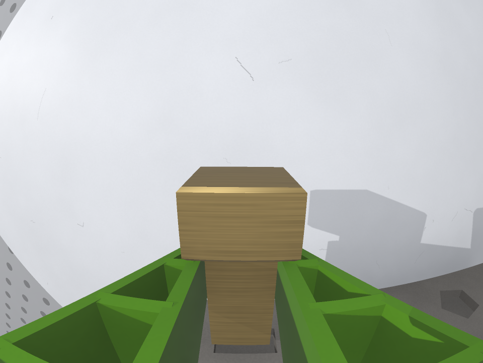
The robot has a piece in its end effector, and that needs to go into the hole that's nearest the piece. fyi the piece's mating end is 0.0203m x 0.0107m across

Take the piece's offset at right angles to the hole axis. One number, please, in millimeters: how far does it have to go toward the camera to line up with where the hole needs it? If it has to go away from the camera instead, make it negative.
+1 mm
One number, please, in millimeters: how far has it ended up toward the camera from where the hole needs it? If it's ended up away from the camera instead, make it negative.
-1 mm
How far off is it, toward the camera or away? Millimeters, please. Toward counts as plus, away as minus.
-1 mm
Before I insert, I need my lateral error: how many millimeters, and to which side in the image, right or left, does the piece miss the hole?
2 mm, left
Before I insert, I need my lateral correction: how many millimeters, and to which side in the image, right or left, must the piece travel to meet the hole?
2 mm, right
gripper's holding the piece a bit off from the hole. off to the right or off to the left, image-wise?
to the left
